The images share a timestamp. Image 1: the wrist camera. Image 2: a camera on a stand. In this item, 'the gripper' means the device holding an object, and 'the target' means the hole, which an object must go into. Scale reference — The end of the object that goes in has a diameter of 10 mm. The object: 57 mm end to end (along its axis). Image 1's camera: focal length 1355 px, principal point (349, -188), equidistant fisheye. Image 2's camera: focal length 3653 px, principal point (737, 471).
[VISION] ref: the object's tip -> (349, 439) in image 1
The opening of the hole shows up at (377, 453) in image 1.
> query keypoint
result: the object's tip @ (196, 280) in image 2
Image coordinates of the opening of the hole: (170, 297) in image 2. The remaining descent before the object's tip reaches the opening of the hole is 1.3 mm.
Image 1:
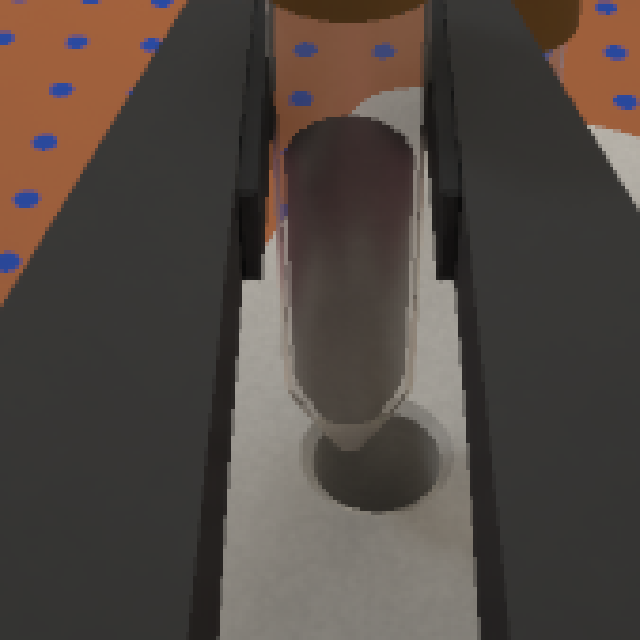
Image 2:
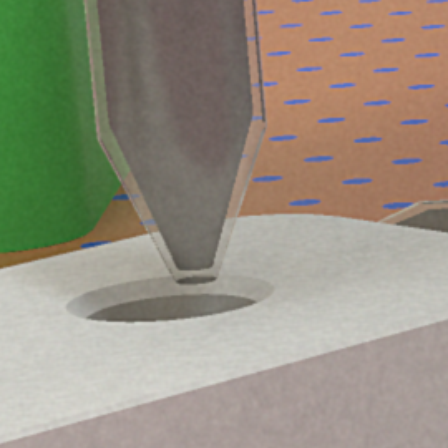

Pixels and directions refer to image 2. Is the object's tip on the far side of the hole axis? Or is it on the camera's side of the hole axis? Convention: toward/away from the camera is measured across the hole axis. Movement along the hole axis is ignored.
Camera's side
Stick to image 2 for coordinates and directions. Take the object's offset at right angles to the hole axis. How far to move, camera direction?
1.7 mm away from the camera.
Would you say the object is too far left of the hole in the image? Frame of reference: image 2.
No
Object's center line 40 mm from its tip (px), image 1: (349, 61)
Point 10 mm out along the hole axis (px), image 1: (379, 379)
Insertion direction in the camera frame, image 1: [0.00, 0.89, 0.46]
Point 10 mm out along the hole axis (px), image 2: (153, 133)
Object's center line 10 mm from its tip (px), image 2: (180, 113)
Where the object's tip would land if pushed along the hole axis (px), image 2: (198, 301)
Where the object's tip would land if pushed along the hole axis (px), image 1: (349, 448)
